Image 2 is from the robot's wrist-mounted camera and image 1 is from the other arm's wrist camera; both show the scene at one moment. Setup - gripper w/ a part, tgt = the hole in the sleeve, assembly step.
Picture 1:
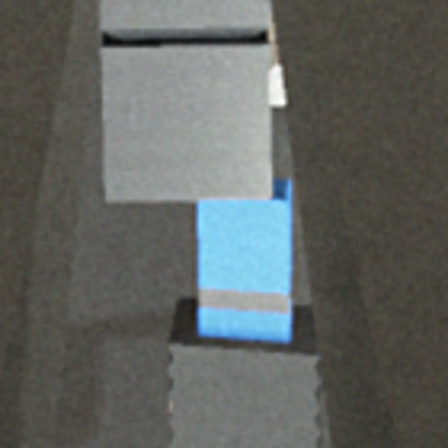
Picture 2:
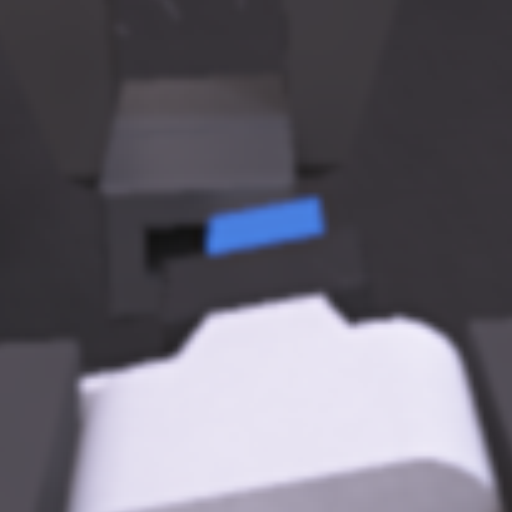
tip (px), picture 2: (268, 231)
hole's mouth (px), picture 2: (200, 251)
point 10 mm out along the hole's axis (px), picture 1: (189, 278)
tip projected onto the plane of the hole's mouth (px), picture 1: (245, 180)
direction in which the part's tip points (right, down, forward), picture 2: [-0.03, -0.17, 0.99]
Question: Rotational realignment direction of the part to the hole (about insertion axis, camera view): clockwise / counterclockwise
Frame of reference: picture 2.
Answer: clockwise
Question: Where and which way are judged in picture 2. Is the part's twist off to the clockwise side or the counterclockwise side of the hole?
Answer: counterclockwise
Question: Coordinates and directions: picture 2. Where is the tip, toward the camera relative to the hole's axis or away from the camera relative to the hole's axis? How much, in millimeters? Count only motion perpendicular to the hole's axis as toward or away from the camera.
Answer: toward, 2 mm
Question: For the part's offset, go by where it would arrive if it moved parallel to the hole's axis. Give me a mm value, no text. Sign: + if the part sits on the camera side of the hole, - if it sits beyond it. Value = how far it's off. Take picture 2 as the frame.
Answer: 2
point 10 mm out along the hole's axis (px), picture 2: (197, 298)
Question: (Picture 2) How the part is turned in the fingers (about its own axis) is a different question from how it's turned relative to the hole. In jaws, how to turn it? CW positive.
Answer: +8°
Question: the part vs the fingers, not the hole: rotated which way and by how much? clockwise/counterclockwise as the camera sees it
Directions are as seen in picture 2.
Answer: counterclockwise, 8°
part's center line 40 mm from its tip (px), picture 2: (279, 464)
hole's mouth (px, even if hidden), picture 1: (187, 172)
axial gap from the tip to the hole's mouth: 1 mm
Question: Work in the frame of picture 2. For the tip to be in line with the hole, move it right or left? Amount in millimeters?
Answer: left, 5 mm
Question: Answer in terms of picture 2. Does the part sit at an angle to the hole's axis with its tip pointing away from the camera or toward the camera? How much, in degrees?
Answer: 0 degrees
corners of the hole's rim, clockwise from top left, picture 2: (142, 226), (255, 221), (257, 275), (145, 281)
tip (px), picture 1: (245, 187)
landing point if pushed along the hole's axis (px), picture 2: (268, 228)
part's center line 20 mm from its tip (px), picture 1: (247, 398)
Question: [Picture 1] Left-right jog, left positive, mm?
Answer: 5 mm
